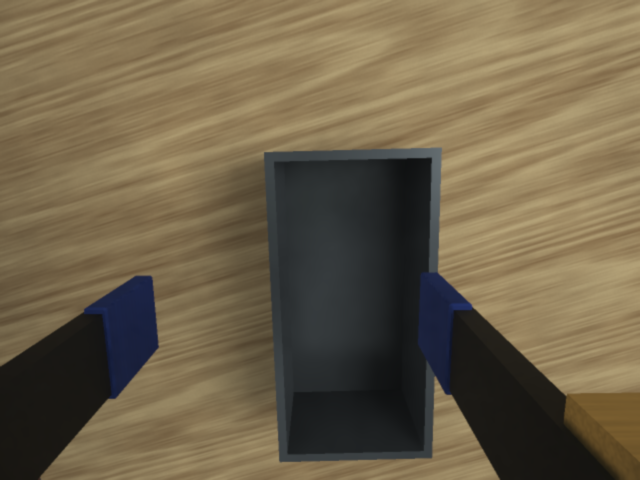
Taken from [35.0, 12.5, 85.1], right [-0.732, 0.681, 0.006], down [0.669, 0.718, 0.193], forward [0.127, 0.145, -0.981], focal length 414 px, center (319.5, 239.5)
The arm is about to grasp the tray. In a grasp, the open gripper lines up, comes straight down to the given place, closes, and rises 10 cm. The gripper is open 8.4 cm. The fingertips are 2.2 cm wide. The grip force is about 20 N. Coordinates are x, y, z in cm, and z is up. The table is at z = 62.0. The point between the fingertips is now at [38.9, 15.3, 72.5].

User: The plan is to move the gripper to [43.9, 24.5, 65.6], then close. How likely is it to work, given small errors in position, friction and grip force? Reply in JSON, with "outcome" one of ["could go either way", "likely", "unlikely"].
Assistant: {"outcome": "likely"}

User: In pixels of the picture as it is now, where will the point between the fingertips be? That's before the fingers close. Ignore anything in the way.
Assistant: [349, 444]

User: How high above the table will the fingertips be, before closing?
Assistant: 3.6 cm

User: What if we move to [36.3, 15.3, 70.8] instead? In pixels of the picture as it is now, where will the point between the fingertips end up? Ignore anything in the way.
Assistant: [345, 245]

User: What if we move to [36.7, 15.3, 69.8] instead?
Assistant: [336, 246]

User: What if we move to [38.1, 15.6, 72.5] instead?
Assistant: [312, 300]

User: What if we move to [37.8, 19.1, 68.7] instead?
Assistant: [377, 322]
